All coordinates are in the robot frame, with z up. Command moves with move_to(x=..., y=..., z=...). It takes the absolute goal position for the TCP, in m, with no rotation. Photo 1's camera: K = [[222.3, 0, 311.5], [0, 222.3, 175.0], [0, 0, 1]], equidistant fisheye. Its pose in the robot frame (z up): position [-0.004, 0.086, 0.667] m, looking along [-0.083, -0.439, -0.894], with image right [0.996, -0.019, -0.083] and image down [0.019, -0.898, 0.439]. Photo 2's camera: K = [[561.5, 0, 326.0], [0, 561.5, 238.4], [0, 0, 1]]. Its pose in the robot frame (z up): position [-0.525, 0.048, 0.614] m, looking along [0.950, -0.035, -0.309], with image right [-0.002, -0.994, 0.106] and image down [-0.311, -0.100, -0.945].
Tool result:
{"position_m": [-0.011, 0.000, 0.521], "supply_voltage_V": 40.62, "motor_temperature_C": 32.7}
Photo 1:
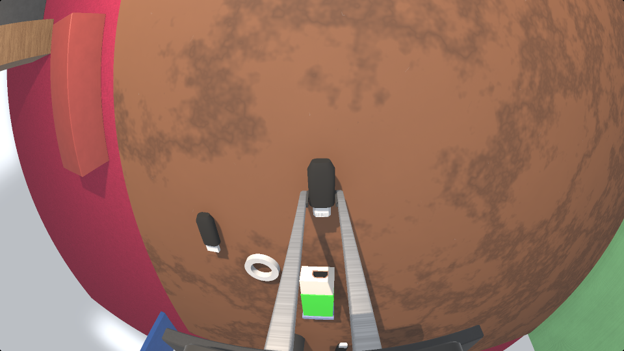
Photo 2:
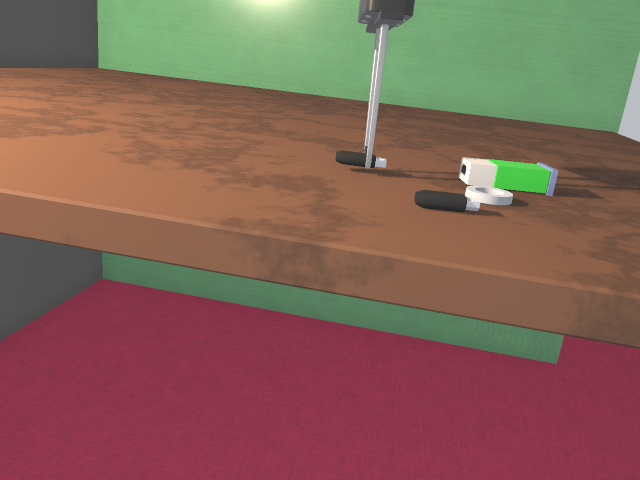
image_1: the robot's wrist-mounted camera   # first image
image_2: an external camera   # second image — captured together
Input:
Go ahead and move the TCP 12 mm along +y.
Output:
move_to(x=-0.011, y=0.012, z=0.521)
